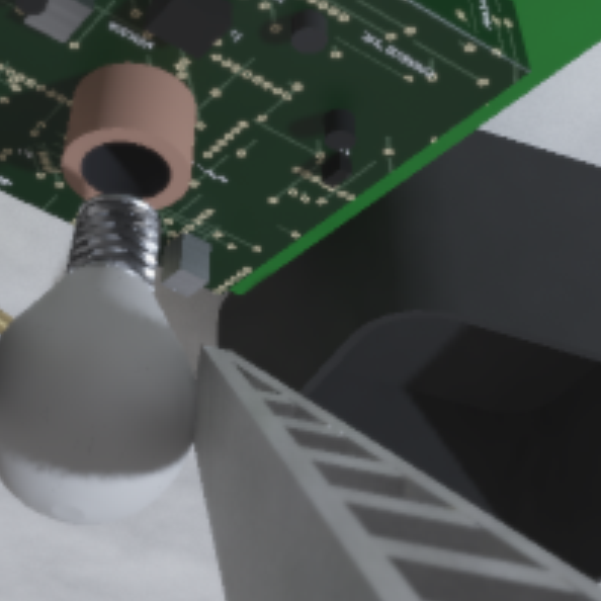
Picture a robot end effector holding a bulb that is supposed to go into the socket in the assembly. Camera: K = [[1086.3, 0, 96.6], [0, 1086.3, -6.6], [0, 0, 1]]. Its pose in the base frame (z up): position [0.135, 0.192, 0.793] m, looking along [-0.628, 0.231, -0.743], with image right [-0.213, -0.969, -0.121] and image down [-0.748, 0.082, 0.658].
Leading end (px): (120,218)
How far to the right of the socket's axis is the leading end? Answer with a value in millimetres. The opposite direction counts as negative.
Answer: 0.0
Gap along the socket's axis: 10.6 mm
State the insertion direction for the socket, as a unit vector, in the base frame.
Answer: [0.00, 0.00, -1.00]
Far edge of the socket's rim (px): (122,199)
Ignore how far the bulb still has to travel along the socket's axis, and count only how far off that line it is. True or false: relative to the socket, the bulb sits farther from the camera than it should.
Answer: False
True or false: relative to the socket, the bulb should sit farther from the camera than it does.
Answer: True
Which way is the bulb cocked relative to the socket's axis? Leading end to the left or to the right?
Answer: Right
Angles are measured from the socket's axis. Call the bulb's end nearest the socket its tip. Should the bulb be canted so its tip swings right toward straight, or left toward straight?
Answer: Left
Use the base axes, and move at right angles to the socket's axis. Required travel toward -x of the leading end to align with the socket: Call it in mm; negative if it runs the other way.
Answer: 1.2
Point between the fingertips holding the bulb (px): (92,360)
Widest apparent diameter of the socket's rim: 91 px
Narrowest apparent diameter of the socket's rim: 58 px
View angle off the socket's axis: 51 degrees
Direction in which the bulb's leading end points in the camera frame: [0.16, -0.65, 0.74]
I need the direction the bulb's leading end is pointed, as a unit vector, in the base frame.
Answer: [-0.01, -0.04, -1.00]
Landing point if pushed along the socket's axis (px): (126,167)
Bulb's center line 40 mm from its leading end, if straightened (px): (88,461)
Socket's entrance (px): (125,171)
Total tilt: 2 degrees
